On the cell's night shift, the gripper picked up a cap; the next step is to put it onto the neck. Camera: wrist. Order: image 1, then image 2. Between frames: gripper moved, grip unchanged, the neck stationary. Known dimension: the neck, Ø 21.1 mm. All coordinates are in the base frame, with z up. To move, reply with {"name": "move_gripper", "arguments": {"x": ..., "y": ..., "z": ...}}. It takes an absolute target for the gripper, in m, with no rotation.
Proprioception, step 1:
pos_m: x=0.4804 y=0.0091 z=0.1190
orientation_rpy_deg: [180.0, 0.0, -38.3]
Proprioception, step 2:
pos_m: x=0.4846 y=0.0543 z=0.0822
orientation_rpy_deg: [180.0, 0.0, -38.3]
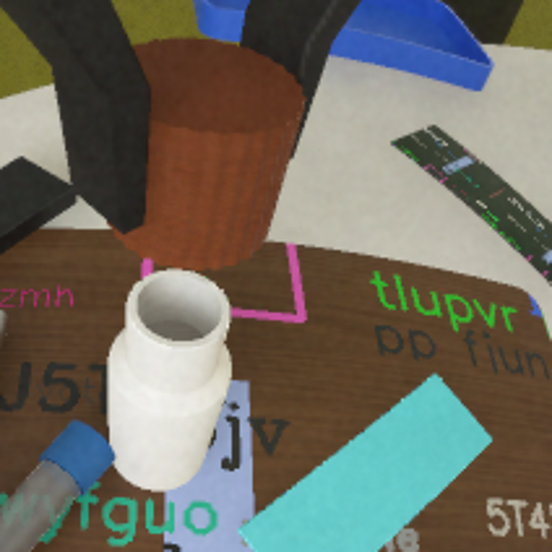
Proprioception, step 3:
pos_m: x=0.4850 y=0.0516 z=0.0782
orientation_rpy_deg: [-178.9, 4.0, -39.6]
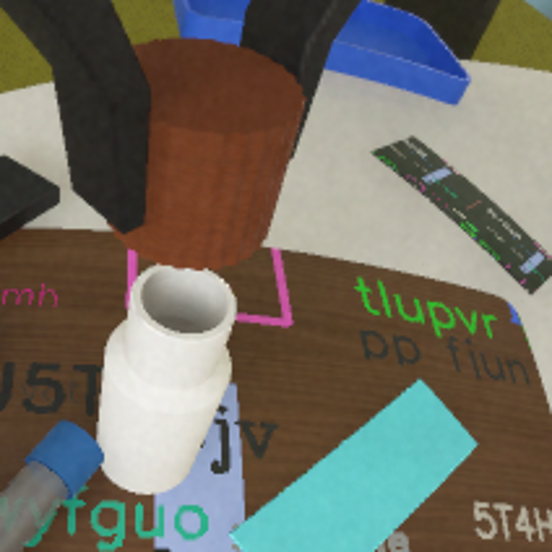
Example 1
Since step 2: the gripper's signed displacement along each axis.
x=0.0004 y=-0.0027 z=-0.0040
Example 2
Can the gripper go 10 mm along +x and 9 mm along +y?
{"name": "move_gripper", "arguments": {"x": 0.4950, "y": 0.0606, "z": 0.0782}}
